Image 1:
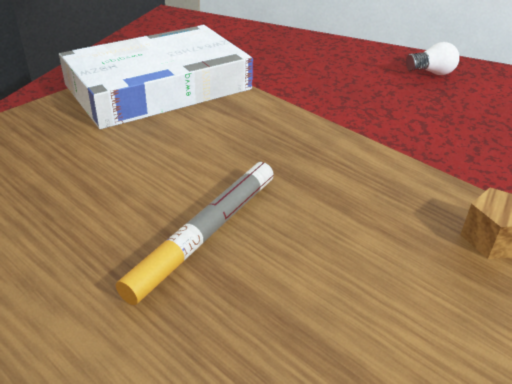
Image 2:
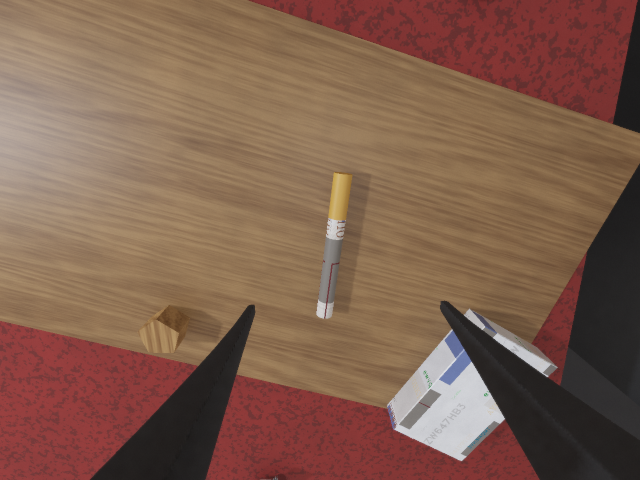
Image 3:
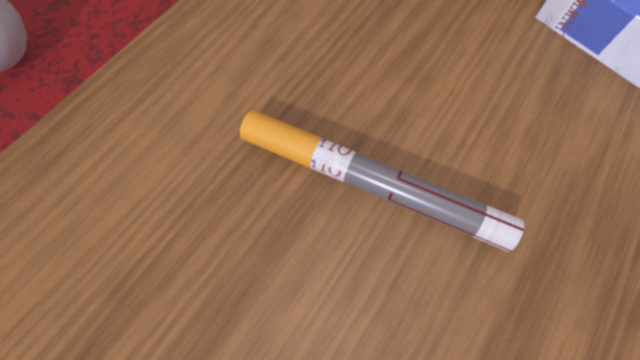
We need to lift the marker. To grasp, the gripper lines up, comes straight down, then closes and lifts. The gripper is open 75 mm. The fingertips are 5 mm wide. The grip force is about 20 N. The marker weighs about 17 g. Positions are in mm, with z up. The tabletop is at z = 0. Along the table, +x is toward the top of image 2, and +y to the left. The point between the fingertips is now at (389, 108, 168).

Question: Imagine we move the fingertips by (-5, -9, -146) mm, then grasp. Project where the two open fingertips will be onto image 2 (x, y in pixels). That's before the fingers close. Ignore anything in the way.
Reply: (299, 224) and (386, 222)

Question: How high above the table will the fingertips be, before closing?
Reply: 22 mm

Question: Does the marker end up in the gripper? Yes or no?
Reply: No

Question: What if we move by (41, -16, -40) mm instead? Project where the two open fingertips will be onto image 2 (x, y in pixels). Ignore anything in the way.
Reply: (299, 190) and (453, 186)

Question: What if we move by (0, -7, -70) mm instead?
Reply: (288, 249) and (409, 246)

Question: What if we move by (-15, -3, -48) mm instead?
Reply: (279, 287) and (411, 284)

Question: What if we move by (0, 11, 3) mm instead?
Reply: (226, 313) and (416, 309)

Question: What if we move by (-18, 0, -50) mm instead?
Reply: (274, 291) and (404, 288)

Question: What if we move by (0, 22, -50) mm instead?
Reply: (233, 261) and (367, 258)
